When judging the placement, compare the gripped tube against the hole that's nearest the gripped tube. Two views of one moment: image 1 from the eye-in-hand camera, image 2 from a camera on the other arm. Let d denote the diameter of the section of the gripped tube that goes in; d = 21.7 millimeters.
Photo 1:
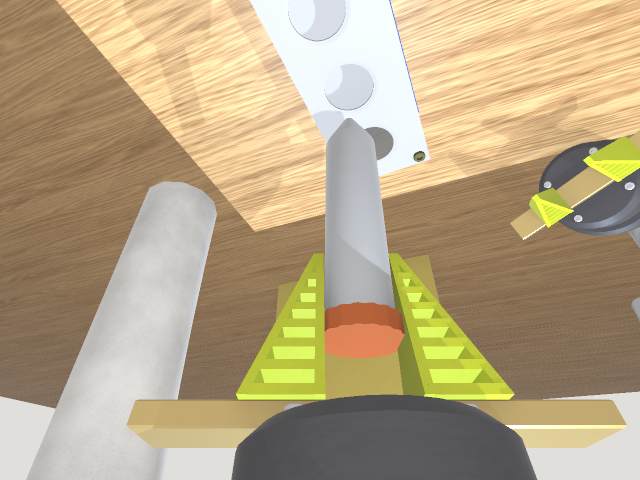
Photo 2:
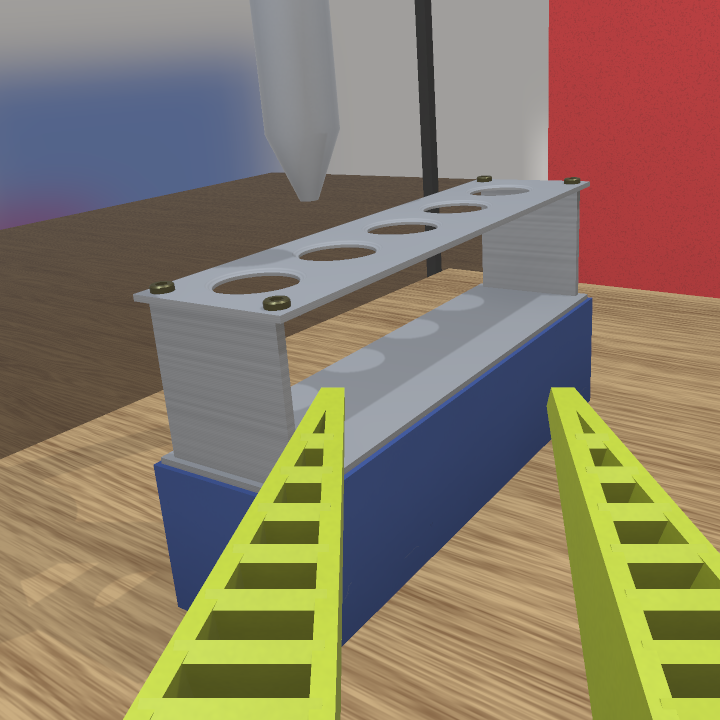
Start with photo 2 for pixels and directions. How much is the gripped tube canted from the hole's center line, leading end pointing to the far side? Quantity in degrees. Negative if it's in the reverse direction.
-1
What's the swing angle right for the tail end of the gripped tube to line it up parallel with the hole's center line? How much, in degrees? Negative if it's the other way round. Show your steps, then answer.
Leading end at (309, 200)
50 mm back along its center line: (291, 17)
If it were straight, that would be at (292, 17)
The difference has a component of 1.6 px left
At about 3.64 px/mm, that's 1.6 / 3.64 = 0.4 mm
Its tail end leans asin(0.4 / 50) = 0° that way
Answer: 0
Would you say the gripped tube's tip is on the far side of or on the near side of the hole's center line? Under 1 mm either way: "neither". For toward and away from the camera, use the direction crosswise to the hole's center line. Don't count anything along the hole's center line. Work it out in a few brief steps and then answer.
Photo 2: leading end at (309, 200), hole at (337, 250)
Photo 1: leading end at (349, 122), hole at (349, 89)
Let g be the gap along the axis, d the offset away from photo 2's camera, and s the offset to the right in photo 2
s ≈ -7.0 mm
In photo 2 it looks 15.2 mm out along the axis: 0.98 g + 0.21 d = 15.2
In photo 1 it looks -1.5 mm across the axis (right is positive): -0.81 d + 0.59 s = -1.5
Solving: g = 16.2 mm, d = -3.2 mm
Answer: Near side
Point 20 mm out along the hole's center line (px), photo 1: (351, 112)
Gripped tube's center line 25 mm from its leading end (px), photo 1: (350, 156)
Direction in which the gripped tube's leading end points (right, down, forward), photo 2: [0.08, 0.94, 0.32]
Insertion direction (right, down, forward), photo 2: [0.07, 0.94, 0.34]
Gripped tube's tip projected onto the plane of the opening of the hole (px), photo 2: (314, 254)
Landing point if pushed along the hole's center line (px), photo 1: (347, 104)
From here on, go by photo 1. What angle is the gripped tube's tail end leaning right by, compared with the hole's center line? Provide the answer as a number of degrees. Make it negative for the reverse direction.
-1
